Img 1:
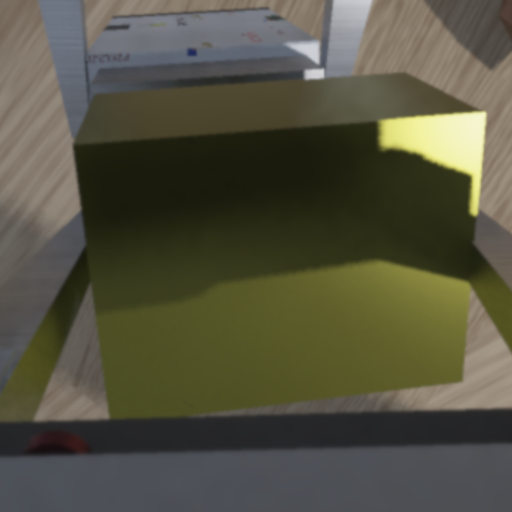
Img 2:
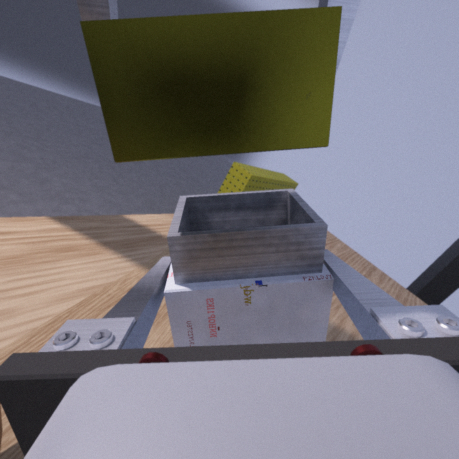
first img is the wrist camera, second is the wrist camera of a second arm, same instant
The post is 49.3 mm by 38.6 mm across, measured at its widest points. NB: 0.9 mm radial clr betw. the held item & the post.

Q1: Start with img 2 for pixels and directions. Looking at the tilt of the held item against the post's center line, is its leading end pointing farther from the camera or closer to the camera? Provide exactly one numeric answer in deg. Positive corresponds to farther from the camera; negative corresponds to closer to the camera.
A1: 0

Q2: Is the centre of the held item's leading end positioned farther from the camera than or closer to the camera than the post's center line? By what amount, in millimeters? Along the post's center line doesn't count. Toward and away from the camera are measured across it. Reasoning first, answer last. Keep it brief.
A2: Img 2: leading end at (220, 142), post at (241, 208)
Img 1: leading end at (258, 198), post at (214, 162)
Let g be the gap along the axis, d the offset away from img 2's camera, and s the offset to the right in img 2
s ≈ -6.4 mm
In img 2 it looks 21.5 mm out along the axis: 0.93 g + 0.36 d + 0.01 s = 21.5
In img 1 it looks 8.0 mm out along the axis: 0.34 g + 0.92 d - 0.18 s = 8.0
Solving: g = 23.7 mm, d = -1.3 mm
Answer: closer, 1.3 mm

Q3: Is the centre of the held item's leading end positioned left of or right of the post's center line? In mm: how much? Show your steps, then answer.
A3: Leading end at (220, 142), post at (241, 208)
Gap along the axis ≈ 23.6 mm
Pushed straight on, it lands at (224, 210)
Its miss has a component of 17.4 px left
Scale that way ≈ 2.72 px/mm
Offset = 17.4 / 2.72 = 6.4 mm
Answer: left, 6.4 mm

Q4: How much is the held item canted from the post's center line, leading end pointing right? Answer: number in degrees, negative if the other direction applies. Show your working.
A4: Leading end at (220, 142)
20 mm back along its center line: (214, 72)
If it were straight, that would be at (215, 72)
The difference has a component of 1.0 px left
At about 3.4 px/mm, that's 1.0 / 3.4 = 0.3 mm
Its back end leans asin(0.3 / 20) = 1° that way, so its leading end points right
Answer: +1
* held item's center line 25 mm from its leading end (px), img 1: (283, 264)
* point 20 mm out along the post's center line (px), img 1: (221, 198)
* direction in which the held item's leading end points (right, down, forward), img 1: [-0.12, -0.31, 0.94]
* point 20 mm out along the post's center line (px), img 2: (239, 152)
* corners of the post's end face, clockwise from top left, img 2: (179, 196), (292, 188), (327, 225), (166, 236)
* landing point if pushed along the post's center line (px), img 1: (243, 156)

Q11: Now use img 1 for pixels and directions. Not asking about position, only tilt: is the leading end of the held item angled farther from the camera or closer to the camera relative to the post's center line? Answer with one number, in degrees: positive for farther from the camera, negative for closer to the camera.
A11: 0
